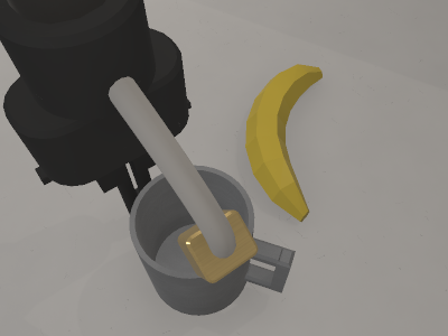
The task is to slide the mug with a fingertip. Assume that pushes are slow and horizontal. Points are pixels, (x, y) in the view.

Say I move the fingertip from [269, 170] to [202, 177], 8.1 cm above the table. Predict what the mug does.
It slides, and turns counterclockwise by about 30° (seen from above).
